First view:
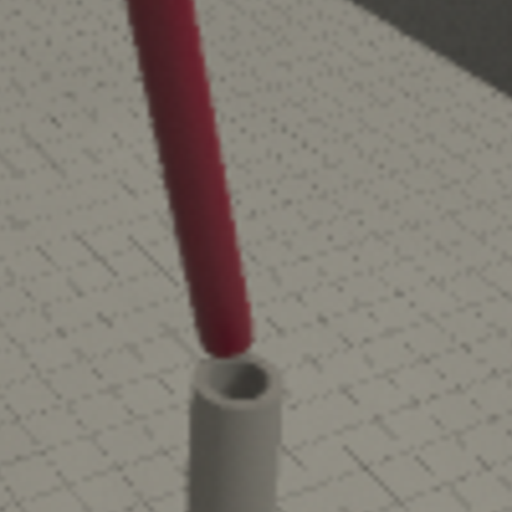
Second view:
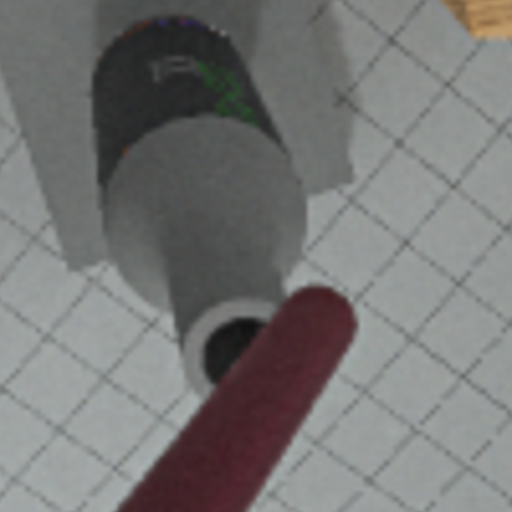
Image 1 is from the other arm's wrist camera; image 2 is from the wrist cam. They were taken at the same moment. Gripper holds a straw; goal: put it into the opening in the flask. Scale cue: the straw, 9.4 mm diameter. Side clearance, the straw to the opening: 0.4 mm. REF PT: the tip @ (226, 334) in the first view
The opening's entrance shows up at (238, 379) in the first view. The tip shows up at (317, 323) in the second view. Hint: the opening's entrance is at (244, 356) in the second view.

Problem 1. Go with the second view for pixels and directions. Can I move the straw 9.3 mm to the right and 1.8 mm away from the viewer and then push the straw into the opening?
Not yet. That move goes the wrong way. Tilt the straw's tail end 18° to the right and 10° away from the viewer, pivoting on its tip. Move the straw 9.3 mm to the left and 1.8 mm away from the viewer. Then push it straight in.
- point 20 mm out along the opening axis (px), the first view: (244, 271)
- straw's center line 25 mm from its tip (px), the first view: (206, 235)
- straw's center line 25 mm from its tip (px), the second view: (267, 395)
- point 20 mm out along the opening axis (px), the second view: (264, 428)
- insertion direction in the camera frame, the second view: [0.01, -0.15, 0.99]
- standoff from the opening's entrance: 1.8 mm
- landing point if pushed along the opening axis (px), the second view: (315, 317)
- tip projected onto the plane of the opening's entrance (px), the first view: (225, 343)
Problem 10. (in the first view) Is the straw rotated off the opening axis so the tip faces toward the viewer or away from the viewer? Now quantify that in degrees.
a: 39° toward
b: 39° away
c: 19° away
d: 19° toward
c
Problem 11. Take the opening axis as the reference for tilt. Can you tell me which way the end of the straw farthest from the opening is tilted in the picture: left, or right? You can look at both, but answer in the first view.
Left
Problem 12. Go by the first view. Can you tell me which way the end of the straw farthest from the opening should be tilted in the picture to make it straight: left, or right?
Right
